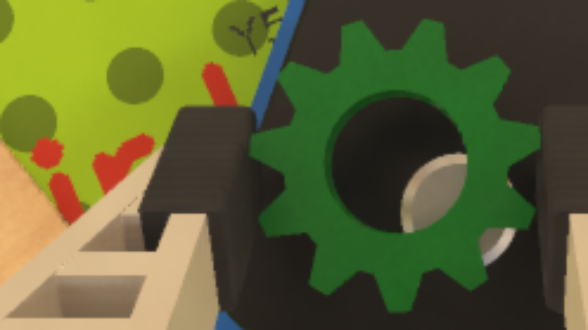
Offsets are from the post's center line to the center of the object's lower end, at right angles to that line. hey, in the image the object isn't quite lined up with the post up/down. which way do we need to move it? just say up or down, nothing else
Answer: down
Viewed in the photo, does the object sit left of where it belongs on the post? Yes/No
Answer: Yes
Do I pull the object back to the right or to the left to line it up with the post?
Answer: right
